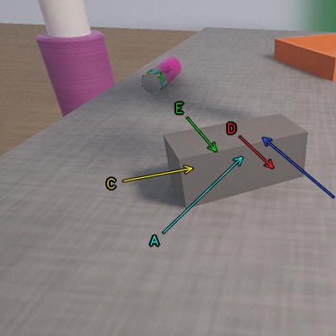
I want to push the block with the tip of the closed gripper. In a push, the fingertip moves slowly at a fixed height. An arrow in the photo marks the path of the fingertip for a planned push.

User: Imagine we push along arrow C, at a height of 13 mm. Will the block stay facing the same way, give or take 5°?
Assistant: Yes
